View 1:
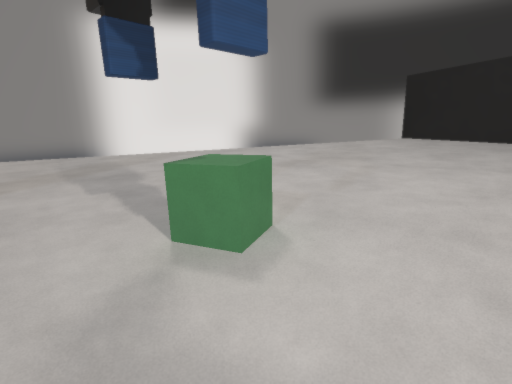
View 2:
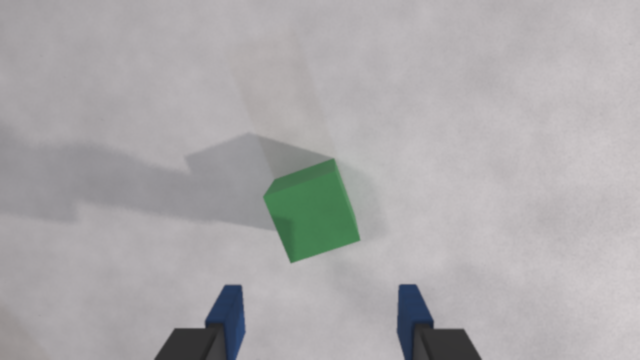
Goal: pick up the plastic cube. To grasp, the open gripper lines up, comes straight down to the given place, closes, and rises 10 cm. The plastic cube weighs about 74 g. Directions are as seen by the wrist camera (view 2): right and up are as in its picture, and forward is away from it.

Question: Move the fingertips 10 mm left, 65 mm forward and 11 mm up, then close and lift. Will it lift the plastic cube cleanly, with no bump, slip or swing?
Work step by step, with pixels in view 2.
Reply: Open fingertips: (250, 254) and (358, 254)
Their height above the table: 22 mm
Way in: clear.
The fingers overlap it by 22 mm from their tips.
They meet a corner or a slope.
That's too steep for friction to hold.
Answer: No
